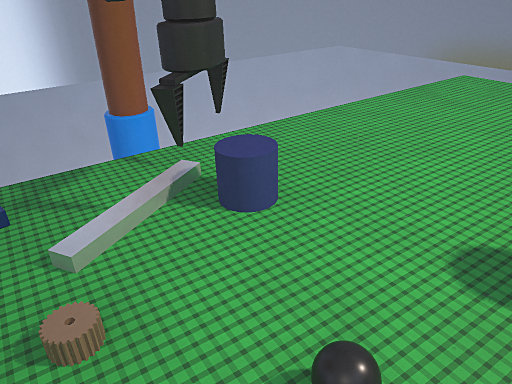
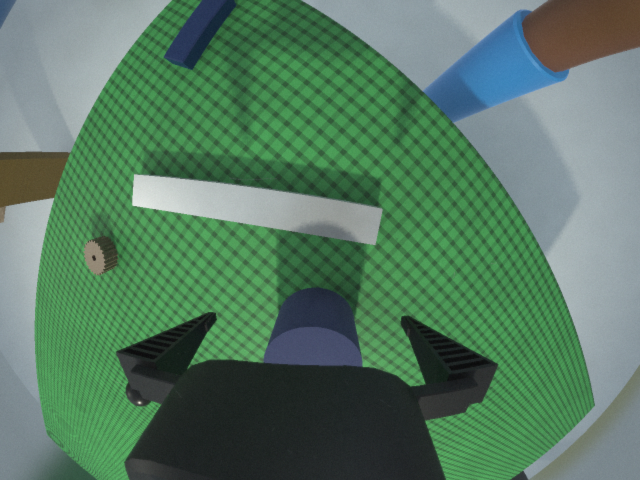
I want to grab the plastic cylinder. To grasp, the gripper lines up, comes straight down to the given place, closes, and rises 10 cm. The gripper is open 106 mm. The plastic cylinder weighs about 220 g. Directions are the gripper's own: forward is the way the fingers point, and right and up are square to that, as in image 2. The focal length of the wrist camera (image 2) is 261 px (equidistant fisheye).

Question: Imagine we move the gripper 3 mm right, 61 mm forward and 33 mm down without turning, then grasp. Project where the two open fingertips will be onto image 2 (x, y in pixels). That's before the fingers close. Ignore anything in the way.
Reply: [252, 315] and [380, 317]

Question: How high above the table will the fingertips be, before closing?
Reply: 22 mm

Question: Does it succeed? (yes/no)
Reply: yes

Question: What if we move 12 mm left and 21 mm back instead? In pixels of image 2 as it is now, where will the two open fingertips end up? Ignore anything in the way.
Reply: [182, 332] and [387, 341]

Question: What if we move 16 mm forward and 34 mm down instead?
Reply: [232, 347] and [388, 351]
